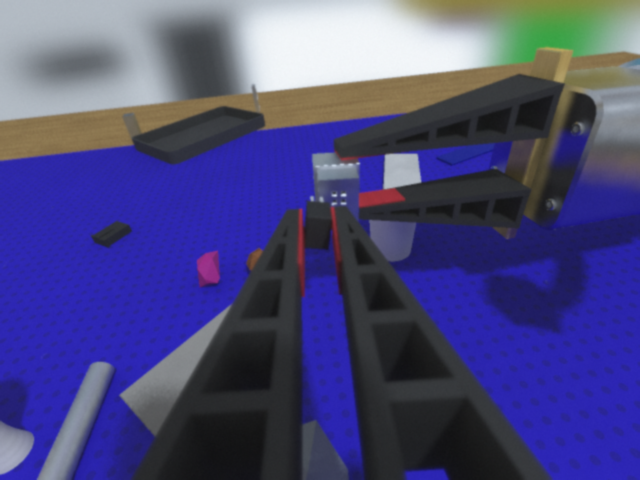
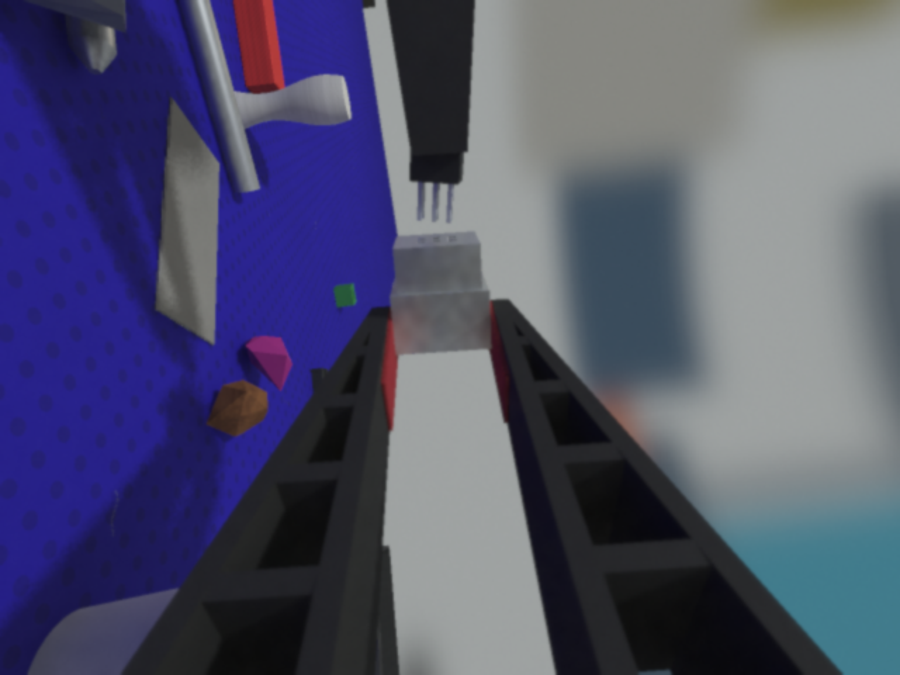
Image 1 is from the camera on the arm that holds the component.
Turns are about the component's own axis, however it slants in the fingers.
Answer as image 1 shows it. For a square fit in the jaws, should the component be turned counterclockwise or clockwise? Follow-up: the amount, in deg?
counterclockwise, 9 degrees

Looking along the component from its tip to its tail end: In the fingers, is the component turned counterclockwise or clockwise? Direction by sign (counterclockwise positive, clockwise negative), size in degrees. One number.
9
